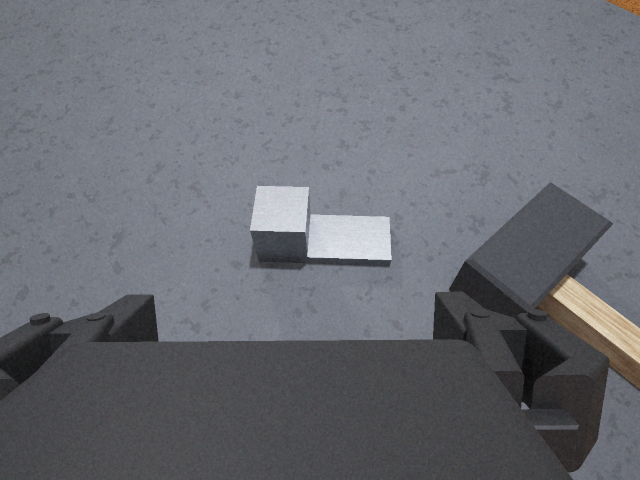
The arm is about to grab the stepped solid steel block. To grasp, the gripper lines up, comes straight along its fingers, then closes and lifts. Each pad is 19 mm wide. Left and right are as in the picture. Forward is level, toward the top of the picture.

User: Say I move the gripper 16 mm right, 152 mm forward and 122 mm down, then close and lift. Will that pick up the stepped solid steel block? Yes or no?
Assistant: No

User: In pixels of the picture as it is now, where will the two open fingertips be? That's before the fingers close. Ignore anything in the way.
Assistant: (272, 189) and (392, 187)

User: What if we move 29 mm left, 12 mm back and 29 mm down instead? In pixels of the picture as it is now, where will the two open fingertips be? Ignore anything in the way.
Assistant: (98, 381) and (343, 379)

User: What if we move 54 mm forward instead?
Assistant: (184, 190) and (414, 188)
